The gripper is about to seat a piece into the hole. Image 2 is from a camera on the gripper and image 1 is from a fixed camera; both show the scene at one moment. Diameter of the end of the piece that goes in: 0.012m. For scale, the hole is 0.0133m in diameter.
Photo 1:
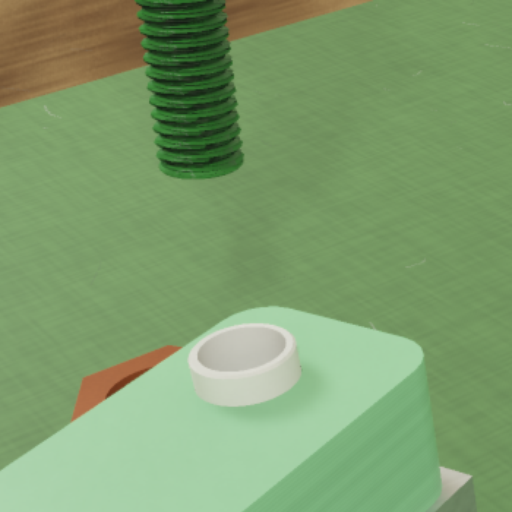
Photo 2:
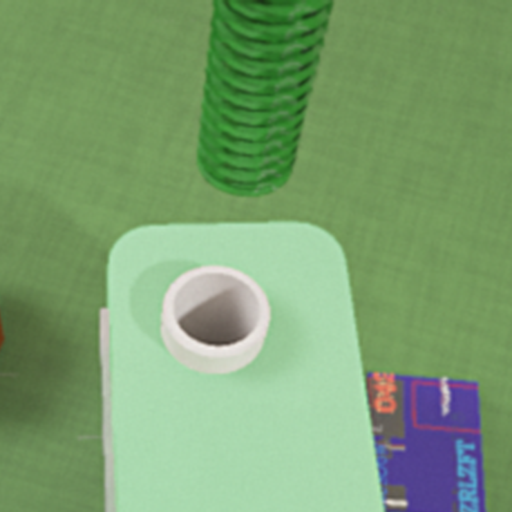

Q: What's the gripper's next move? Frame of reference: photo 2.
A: Tilt the piece's back end 6° closer to the camera, pivoting on its lower end. Then slide it straight in.

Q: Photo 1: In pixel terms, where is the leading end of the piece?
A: (201, 166)

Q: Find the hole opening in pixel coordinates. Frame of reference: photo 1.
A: (241, 348)

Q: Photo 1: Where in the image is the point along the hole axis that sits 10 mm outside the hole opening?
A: (229, 290)

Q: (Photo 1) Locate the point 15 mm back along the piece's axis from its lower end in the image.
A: (188, 59)

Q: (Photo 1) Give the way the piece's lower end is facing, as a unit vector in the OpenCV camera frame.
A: [0.00, 0.88, 0.48]

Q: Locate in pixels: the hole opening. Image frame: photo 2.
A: (216, 309)

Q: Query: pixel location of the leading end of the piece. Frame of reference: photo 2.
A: (244, 163)

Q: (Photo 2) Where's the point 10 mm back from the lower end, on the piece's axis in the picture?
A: (257, 89)

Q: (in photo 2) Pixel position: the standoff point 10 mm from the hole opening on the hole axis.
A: (224, 267)

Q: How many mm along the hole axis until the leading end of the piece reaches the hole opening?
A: 30 mm

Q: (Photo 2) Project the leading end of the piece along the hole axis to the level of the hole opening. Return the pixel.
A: (216, 309)

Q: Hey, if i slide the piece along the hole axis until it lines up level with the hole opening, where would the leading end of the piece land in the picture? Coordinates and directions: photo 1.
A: (241, 348)

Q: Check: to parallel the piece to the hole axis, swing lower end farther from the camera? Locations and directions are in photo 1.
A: yes

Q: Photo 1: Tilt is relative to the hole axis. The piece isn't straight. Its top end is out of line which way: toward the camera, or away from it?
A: away
